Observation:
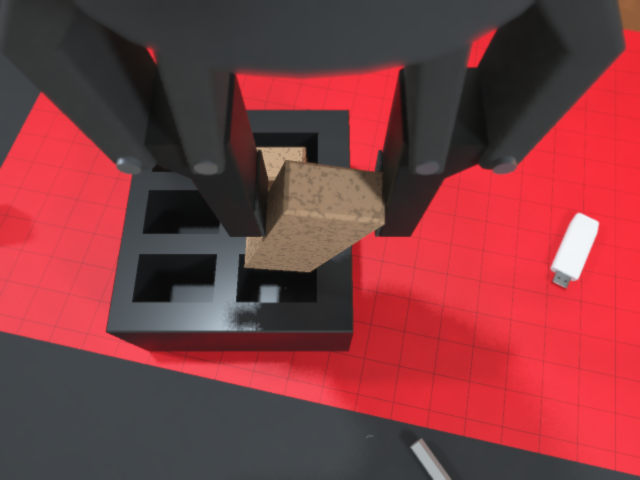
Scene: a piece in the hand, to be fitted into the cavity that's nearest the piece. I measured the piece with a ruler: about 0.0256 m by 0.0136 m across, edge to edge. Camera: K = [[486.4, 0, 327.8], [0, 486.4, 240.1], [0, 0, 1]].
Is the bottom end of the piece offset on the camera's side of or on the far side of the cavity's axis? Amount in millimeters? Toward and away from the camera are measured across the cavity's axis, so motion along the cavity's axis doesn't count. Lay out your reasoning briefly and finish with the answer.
Bottom at (278, 253), cavity at (277, 277)
Gap along the axis ≈ 13.2 mm
Pushed straight in, it lands at (281, 263)
Its miss has a component of 12.2 px away from the camera
Scale that way ≈ 2.28 px/mm
Offset = 12.2 / 2.28 = 5.4 mm
Answer: 5.4 mm to the far side
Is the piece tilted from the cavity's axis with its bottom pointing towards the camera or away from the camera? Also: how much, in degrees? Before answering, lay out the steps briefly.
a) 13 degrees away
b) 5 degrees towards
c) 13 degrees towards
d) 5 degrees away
Bottom at (278, 253)
50 mm back along its center line: (308, 220)
If it were straight, that would be at (261, 195)
The difference has a component of 33.7 px towards the camera
At about 3.05 px/mm, that's 33.7 / 3.05 = 11.0 mm
Its tail end leans asin(11.0 / 50) = 13° that way, so its bottom points away from the camera
Answer: a
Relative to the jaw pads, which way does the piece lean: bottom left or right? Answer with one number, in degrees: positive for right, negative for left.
-16
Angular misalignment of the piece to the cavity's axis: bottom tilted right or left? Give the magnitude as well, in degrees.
13 degrees left
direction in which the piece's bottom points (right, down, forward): [-0.28, 0.22, 0.94]
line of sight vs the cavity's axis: 18 degrees
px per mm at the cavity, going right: 2.4
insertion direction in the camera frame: [0.00, 0.37, 0.93]
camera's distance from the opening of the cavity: 20.3 cm
